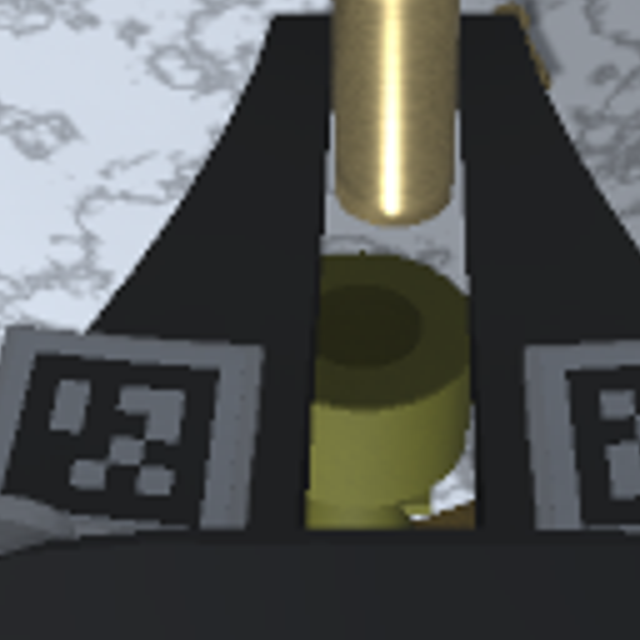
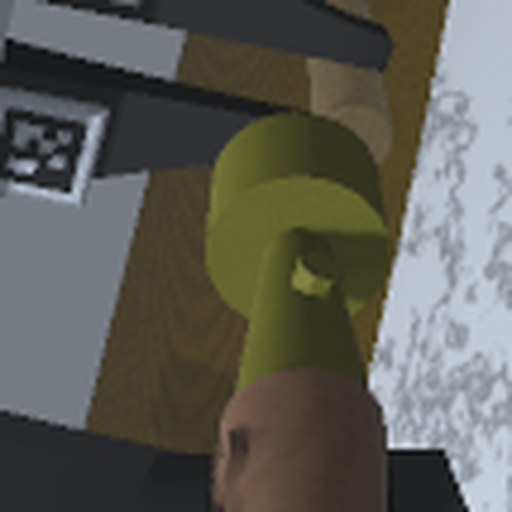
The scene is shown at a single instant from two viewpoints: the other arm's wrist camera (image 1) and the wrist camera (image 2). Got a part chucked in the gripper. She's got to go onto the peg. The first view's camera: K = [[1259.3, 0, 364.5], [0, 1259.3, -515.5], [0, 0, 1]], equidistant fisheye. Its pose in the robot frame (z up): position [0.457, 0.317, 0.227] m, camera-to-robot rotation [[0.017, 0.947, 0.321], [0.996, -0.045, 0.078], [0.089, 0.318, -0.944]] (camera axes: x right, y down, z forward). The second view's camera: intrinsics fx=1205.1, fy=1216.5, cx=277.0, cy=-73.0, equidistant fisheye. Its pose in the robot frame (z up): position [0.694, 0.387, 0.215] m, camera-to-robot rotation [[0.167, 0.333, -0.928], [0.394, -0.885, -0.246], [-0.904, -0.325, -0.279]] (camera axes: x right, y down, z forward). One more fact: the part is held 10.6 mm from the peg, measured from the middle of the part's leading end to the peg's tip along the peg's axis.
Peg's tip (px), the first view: (394, 195)
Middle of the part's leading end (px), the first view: (362, 324)
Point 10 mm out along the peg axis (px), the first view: (393, 267)
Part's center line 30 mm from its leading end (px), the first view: (358, 496)
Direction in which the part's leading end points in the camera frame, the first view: [0.01, -0.99, -0.16]
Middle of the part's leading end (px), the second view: (296, 185)
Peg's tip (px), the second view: (353, 144)
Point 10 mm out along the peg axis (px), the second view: (358, 179)
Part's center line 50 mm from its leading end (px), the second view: (304, 451)
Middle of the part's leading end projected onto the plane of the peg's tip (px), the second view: (295, 148)
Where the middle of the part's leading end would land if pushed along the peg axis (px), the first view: (361, 247)

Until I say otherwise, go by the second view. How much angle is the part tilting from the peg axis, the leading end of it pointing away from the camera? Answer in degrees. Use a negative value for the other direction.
-1
